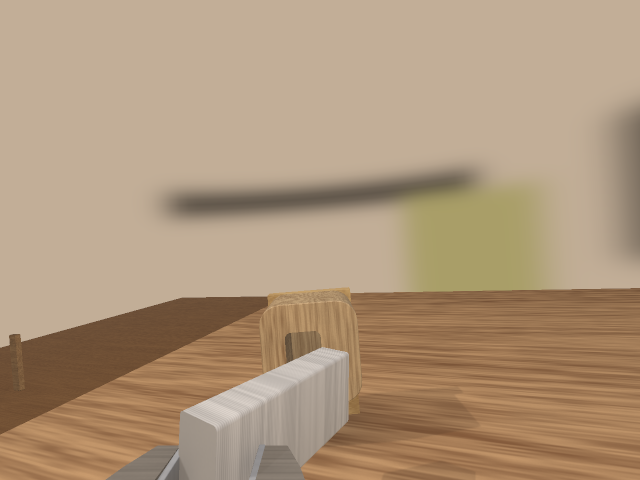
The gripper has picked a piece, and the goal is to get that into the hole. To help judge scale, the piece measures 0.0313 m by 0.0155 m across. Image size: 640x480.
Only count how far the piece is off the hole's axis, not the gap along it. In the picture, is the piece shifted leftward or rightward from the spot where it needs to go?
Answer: It's shifted rightward.
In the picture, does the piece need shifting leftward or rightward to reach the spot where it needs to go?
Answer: It needs shifting leftward.
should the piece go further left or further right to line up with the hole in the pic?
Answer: further left
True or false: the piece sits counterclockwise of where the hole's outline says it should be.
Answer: False.
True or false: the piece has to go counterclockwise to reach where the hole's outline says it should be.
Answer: True.
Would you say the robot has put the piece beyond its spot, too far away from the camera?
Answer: No
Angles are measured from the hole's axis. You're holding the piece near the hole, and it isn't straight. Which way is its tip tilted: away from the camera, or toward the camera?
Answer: away
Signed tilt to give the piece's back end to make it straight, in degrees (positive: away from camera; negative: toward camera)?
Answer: +4°
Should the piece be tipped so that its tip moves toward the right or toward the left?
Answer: Its tip should move toward the left.
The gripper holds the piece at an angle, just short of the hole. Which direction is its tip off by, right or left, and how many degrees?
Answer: Right, 32 degrees
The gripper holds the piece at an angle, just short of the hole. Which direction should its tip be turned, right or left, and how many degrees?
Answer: Left, 32 degrees
